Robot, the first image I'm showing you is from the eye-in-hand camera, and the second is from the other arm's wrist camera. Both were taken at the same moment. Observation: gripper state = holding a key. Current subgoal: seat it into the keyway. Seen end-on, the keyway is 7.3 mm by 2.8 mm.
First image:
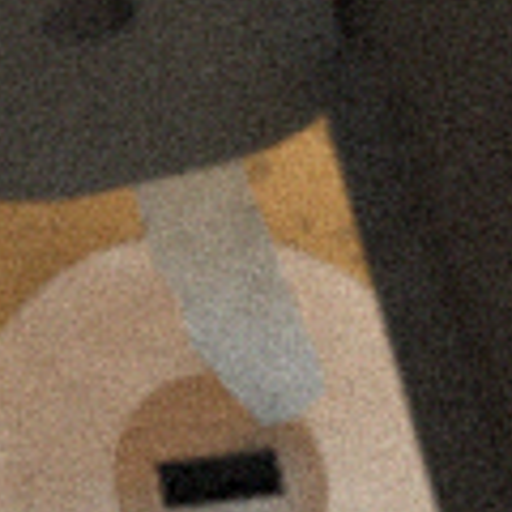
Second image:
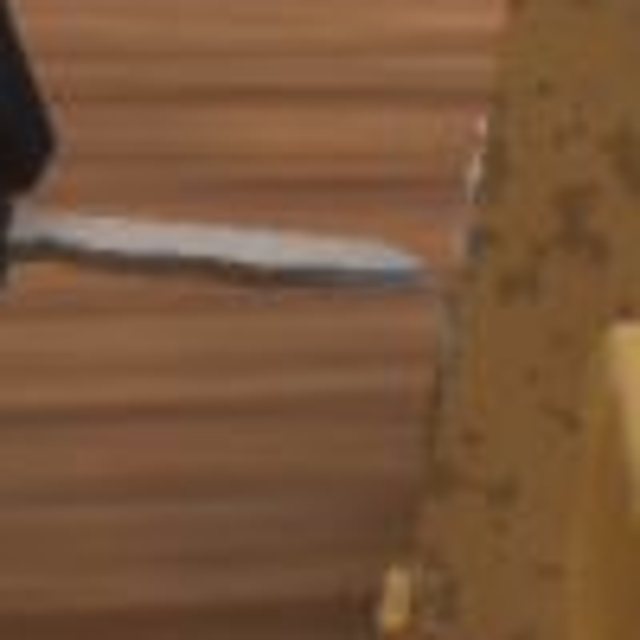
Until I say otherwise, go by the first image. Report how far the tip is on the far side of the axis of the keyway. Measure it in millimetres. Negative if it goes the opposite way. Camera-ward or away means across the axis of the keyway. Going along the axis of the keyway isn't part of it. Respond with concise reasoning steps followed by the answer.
The first image: tip at (273, 403), keyway at (220, 479)
The second image: tip at (416, 274), keyway at (459, 276)
Let g be the gap along the axis, d the offset away from the first image's camera, and s the offset to the right in the first image
s ≈ 2.4 mm
In the first image it looks 4.7 mm out along the axis: 0.35 g + 0.94 d - 0.02 s = 4.7
In the second image it looks 3.6 mm out along the axis: 1.0 g - 0.04 d - 0.03 s = 3.6
Solving: g = 3.8 mm, d = 3.6 mm
=> 3.6

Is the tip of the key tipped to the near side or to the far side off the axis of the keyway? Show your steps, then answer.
Tip at (273, 403)
30 mm back along its center line: (173, 183)
If it were straight, that would be at (316, 155)
The difference has a component of 50.0 px to the near side
At about 18.72 px/mm, that's 50.0 / 18.72 = 2.7 mm
Its tail end leans asin(2.7 / 30) = 5° that way, so its tip points to the far side
=> far side

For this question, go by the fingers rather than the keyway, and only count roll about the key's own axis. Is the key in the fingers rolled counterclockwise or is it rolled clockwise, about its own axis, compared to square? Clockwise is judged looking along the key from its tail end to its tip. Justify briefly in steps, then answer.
Across its tip, its midline runs from (257, 407) to (290, 399)
Square in the fingers, that would run from (257, 405) to (290, 401)
So it's rolled about 6° counterclockwise
=> counterclockwise

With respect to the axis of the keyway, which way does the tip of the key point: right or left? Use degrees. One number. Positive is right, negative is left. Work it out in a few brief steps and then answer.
Tip at (273, 403)
30 mm back along its center line: (173, 183)
If it were straight, that would be at (316, 155)
The difference has a component of 137.1 px left
At about 21.24 px/mm, that's 137.1 / 21.24 = 6.5 mm
Its tail end leans asin(6.5 / 30) = 13° that way, so its tip points right
=> 13
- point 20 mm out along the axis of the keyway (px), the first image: (239, 336)
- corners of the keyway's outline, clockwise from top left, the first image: (154, 462), (275, 447), (286, 496), (163, 511)
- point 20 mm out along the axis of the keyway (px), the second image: (222, 229)
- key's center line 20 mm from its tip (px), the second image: (178, 254)
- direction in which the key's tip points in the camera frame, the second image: [0.99, 0.10, 0.13]
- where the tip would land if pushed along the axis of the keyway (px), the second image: (460, 283)
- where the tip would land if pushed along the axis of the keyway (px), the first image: (269, 428)

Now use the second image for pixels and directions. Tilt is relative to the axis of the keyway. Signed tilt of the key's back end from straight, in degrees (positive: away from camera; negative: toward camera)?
-12°

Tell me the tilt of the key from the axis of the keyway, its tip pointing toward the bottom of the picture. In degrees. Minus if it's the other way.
-6

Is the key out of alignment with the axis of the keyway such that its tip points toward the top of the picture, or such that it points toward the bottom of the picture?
up
